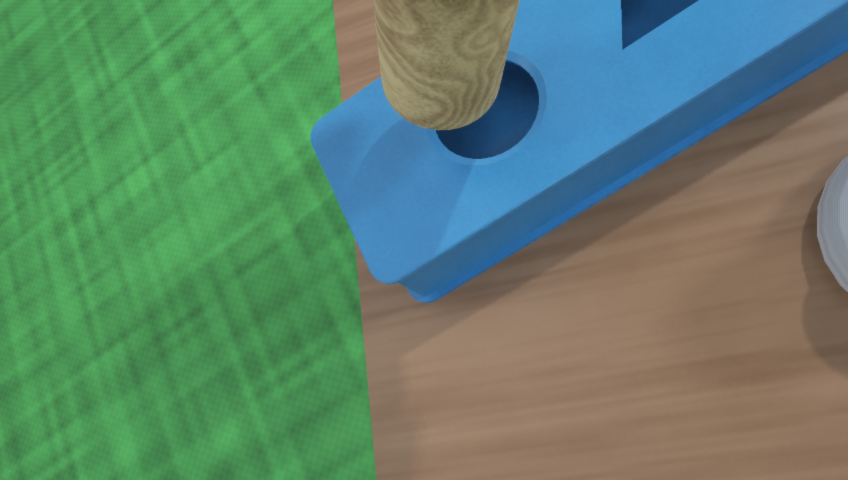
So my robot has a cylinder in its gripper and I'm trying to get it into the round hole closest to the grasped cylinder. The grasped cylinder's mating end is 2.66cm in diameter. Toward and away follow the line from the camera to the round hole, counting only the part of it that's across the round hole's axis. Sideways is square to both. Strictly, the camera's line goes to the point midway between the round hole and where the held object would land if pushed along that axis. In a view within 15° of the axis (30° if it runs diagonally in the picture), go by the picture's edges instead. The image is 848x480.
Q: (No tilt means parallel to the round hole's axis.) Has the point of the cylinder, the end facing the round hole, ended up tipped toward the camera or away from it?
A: Away from it
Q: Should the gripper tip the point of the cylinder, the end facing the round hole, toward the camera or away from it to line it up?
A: Toward the camera
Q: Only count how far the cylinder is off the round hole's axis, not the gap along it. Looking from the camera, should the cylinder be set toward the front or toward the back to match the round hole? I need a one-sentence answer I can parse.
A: It should be set toward the front.
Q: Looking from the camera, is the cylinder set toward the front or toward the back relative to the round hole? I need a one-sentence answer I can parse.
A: It is set toward the back.
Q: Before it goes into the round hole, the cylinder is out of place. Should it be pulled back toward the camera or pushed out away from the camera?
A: Pulled back
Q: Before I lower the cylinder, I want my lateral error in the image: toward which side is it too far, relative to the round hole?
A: The left.
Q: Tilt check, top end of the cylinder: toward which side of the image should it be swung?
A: Left
